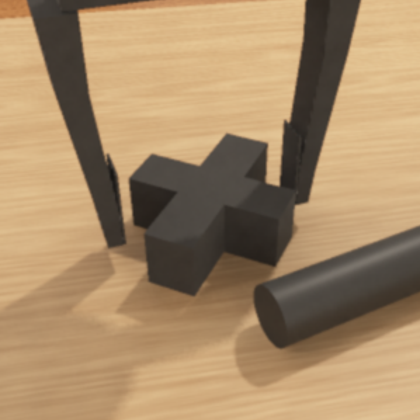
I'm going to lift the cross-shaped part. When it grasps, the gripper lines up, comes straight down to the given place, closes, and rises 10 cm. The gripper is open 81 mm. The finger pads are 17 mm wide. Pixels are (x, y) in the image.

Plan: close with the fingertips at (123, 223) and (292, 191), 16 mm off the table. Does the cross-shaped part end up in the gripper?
Yes.
